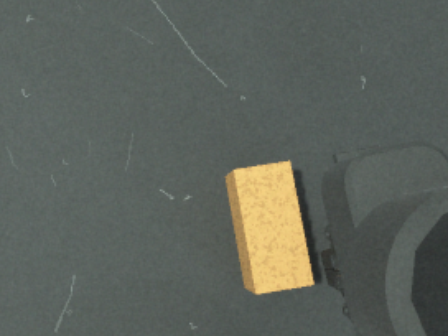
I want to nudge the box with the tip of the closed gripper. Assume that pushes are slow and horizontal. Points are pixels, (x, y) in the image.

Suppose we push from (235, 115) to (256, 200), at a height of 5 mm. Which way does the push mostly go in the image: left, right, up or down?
down

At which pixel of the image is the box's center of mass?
(266, 226)

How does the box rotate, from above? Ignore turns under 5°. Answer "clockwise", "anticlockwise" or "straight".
straight
